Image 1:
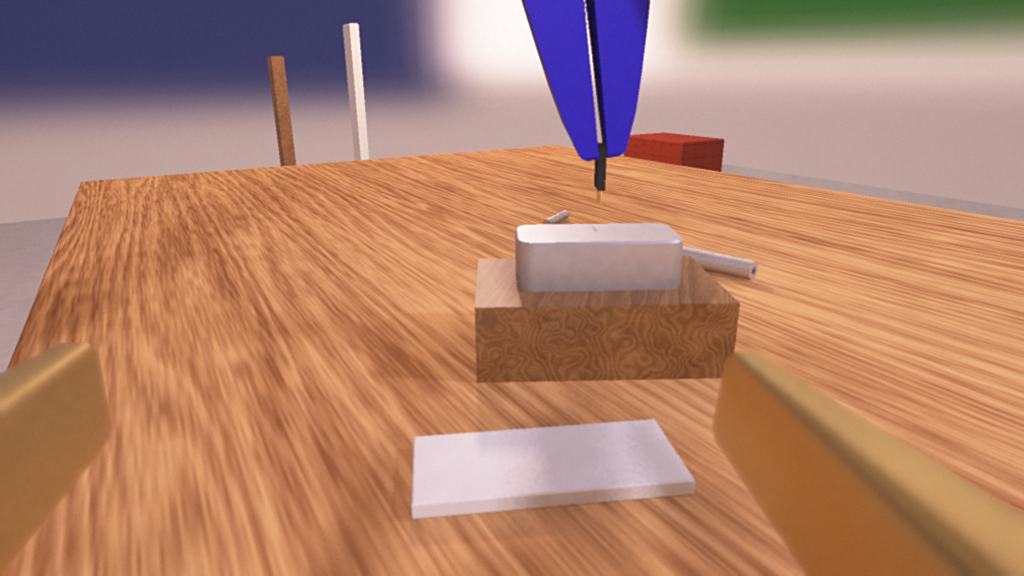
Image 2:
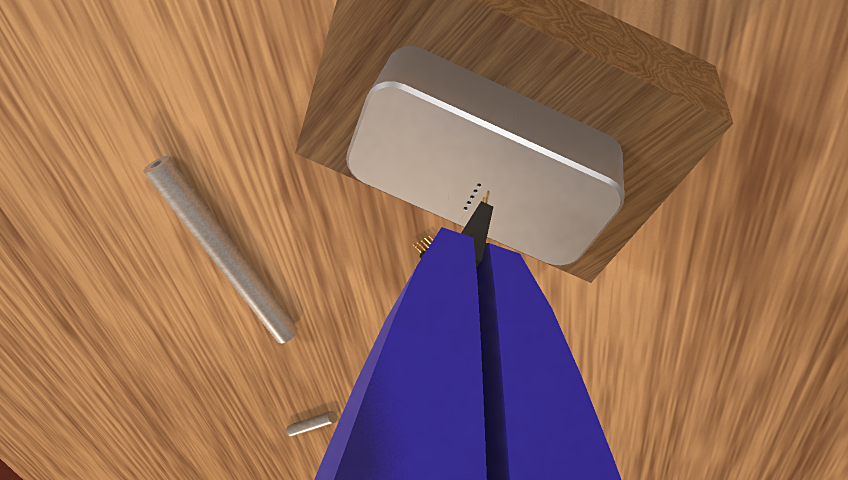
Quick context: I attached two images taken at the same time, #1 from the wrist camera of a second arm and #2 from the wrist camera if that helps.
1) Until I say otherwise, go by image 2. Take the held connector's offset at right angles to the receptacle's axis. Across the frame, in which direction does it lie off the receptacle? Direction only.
right

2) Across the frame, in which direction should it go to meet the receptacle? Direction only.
left

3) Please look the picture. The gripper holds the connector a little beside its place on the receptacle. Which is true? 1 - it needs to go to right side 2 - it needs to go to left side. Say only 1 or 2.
2

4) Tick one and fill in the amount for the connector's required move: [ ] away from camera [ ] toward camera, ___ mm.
Away from camera, 10.7 mm

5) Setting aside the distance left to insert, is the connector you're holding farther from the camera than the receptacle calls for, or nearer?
Nearer

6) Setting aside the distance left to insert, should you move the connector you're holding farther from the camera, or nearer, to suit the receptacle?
Farther
